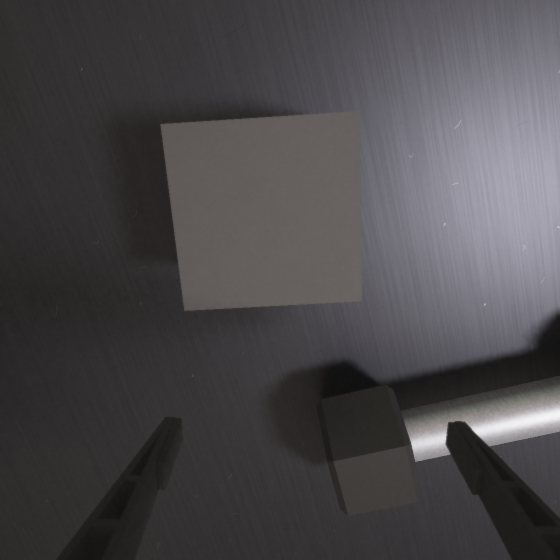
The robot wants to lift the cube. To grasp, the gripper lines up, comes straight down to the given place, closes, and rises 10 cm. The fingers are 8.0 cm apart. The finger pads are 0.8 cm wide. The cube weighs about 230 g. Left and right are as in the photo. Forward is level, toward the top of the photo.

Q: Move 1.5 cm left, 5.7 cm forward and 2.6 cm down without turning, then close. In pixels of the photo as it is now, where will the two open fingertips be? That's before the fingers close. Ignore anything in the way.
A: (143, 229) and (390, 232)

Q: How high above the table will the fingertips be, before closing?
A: 7.1 cm

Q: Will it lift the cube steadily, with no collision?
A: No
